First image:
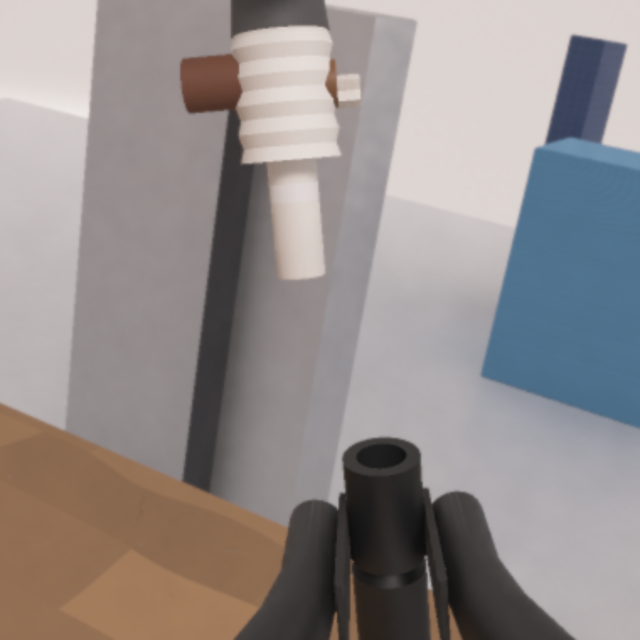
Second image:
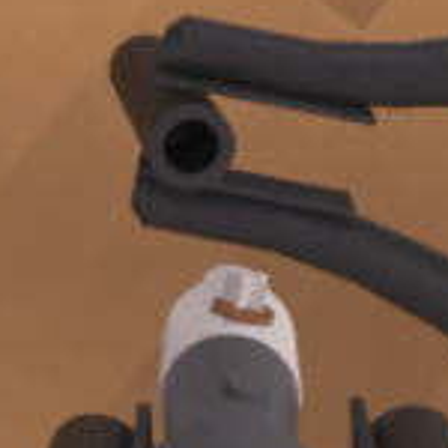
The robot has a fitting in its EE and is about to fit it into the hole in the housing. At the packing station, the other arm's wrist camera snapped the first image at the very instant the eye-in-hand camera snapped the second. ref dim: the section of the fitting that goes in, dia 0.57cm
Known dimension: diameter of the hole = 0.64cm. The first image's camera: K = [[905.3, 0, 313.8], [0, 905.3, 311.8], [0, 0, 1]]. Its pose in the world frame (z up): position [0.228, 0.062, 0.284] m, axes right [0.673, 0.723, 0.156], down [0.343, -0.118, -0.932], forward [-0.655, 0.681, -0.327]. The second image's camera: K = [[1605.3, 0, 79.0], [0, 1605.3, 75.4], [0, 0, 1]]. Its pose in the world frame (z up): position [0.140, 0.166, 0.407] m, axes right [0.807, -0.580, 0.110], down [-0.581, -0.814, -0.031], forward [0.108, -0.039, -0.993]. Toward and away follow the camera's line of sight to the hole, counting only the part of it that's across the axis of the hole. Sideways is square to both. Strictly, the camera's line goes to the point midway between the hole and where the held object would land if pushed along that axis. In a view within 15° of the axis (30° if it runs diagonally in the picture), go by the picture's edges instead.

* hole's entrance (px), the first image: (381, 455)
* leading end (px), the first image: (301, 276)
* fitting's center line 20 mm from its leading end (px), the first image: (286, 102)
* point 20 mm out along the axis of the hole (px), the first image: (370, 308)
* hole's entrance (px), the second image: (191, 147)
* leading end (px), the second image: (228, 291)
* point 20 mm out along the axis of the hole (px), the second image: (222, 198)
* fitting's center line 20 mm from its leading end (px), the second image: (229, 365)
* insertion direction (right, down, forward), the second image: [-0.09, -0.21, 0.97]
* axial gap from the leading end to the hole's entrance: 25 mm
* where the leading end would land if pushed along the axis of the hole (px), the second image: (189, 215)
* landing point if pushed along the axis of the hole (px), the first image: (319, 464)
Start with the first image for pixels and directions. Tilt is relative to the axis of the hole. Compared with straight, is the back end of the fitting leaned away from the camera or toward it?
Away from the camera
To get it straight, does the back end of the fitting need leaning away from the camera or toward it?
Toward the camera
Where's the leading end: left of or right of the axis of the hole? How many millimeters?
8 mm left
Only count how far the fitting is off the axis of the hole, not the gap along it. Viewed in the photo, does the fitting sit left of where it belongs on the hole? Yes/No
Yes
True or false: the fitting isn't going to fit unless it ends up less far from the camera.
False
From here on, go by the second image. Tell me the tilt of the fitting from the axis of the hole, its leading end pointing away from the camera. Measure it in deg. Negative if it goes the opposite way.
6
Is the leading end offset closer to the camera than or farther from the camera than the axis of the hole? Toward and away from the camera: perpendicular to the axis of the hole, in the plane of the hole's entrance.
farther
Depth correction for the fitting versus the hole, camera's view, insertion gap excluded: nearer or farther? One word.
nearer
